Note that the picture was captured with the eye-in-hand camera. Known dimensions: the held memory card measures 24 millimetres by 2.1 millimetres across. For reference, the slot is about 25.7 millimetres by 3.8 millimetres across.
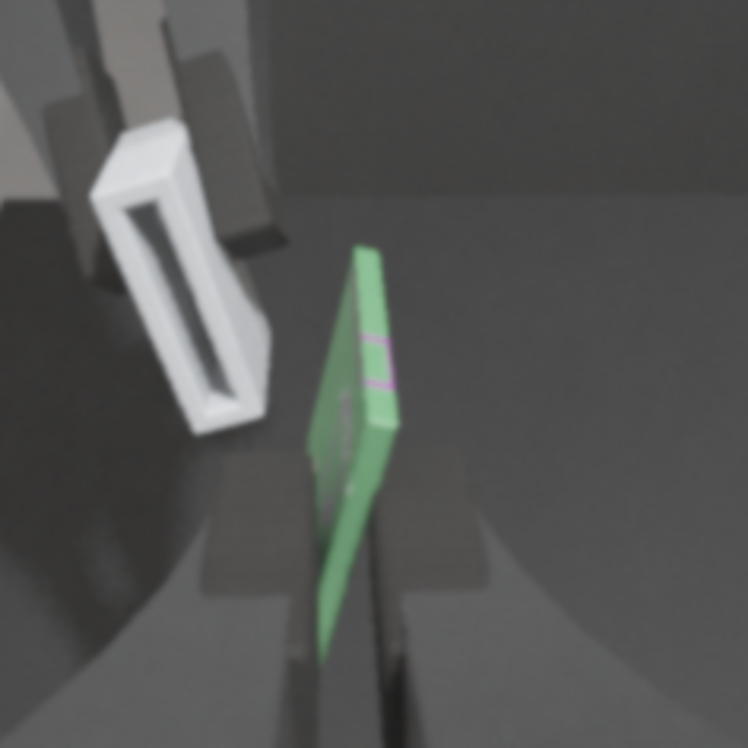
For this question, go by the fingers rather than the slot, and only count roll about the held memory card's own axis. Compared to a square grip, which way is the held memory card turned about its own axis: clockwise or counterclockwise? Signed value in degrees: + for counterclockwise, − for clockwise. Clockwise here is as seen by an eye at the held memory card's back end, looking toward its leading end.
-15

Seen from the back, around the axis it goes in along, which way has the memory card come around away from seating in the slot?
Clockwise

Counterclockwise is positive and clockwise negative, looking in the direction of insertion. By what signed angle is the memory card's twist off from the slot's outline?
-29°

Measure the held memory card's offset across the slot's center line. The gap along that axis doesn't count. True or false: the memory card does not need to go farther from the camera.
False

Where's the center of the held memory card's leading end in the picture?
[337, 362]

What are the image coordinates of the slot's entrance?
[182, 314]

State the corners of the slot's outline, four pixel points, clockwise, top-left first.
[122, 213], [155, 203], [236, 404], [207, 412]

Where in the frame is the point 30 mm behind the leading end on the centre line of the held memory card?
[343, 539]

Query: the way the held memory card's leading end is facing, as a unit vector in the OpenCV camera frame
[-0.03, -0.63, 0.78]

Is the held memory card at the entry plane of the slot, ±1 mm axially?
No

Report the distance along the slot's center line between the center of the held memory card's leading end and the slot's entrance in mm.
18 mm

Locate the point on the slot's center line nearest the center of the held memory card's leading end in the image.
[164, 389]

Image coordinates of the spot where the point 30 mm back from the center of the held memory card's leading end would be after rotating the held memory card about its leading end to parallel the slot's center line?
[343, 539]

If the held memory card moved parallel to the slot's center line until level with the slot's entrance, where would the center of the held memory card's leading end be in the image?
[335, 289]
